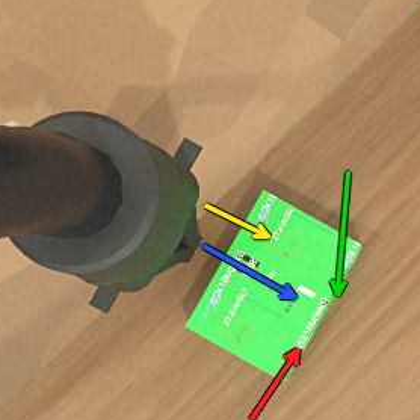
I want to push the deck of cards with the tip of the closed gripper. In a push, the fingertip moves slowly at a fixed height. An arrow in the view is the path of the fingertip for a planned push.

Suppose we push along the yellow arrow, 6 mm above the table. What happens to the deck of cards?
It slides, and turns clockwise by about 15° (seen from above).

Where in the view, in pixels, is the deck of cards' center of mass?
[275, 286]

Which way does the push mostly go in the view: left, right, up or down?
right

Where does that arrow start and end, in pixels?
From [206, 205] to [268, 236]
